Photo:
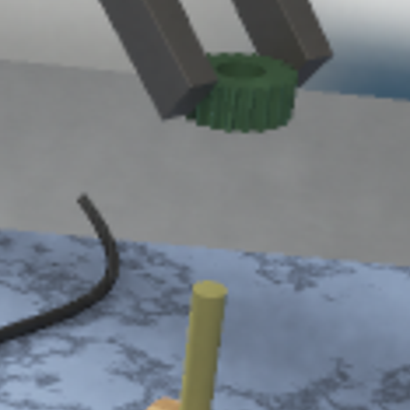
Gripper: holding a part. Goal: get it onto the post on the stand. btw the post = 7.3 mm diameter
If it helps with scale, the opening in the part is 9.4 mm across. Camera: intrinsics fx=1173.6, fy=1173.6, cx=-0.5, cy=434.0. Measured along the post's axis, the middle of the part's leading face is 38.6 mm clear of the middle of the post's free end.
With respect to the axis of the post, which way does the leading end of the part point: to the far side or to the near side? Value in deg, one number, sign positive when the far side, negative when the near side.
0
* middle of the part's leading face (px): (235,112)
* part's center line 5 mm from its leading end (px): (238,87)
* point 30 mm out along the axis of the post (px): (226,155)
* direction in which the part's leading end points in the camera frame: [-0.01, 0.81, 0.59]
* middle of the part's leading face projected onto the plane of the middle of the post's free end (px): (213,288)
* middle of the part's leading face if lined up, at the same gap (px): (231,113)
